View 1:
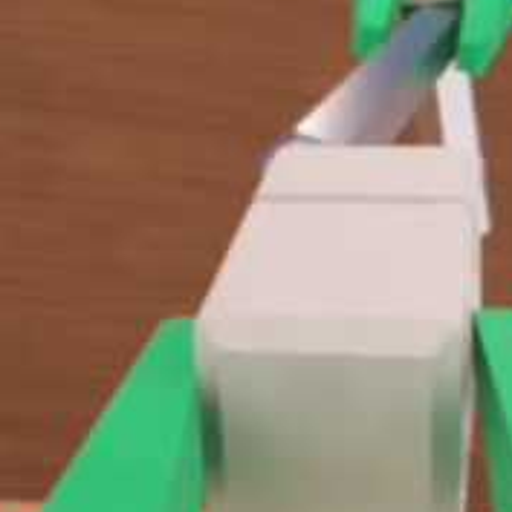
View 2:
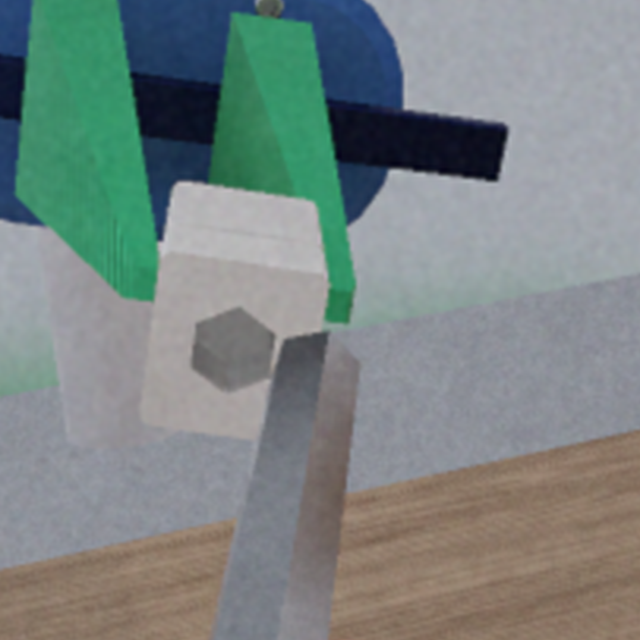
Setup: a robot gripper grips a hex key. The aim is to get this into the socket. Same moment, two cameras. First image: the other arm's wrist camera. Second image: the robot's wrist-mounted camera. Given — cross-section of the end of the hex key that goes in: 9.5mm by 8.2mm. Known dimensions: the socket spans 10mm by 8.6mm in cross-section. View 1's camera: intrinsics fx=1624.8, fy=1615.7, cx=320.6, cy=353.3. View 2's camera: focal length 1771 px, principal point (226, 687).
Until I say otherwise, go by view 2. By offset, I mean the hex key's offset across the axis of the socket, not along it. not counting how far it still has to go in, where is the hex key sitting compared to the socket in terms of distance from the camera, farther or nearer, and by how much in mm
nearer, 0.9 mm
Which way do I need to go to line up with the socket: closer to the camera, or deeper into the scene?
Deeper into the scene.
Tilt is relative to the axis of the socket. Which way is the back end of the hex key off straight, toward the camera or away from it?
Away from the camera, by 4°.
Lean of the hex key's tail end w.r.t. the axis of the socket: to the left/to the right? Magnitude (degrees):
left, 6°
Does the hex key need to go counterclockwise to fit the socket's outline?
Yes
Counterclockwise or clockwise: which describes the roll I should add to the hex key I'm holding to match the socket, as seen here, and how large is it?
Counterclockwise, 8°.
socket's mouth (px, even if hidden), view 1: (378, 250)
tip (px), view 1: (303, 179)
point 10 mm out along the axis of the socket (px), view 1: (388, 211)
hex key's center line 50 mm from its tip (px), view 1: (393, 78)
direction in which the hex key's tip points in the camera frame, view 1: [-0.21, 0.35, -0.91]
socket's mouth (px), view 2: (232, 351)
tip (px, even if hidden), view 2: (315, 370)
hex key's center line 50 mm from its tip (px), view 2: (273, 604)
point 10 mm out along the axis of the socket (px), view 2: (232, 379)
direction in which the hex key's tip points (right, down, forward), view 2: [0.11, -0.52, 0.85]
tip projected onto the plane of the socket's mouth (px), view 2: (311, 338)
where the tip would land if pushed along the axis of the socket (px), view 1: (286, 221)
